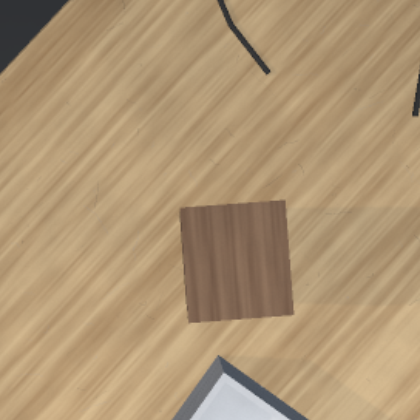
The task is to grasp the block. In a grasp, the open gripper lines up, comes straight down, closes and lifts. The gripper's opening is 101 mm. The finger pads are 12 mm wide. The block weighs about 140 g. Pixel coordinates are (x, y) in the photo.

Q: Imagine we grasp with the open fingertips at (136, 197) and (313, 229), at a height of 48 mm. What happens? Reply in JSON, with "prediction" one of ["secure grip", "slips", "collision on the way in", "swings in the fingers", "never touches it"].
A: {"prediction": "secure grip"}
